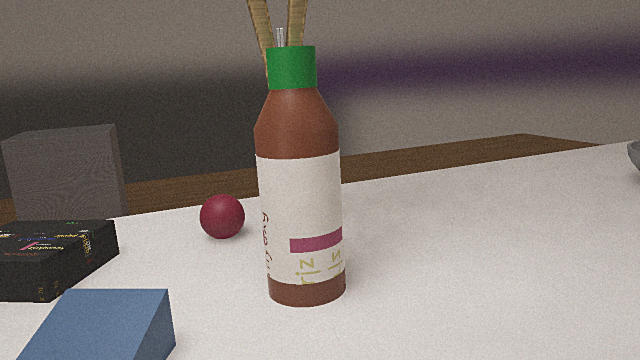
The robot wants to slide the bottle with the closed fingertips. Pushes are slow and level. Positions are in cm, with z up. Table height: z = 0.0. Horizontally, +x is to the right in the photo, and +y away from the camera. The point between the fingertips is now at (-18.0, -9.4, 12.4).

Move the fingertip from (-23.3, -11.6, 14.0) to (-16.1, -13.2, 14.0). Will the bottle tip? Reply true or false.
true
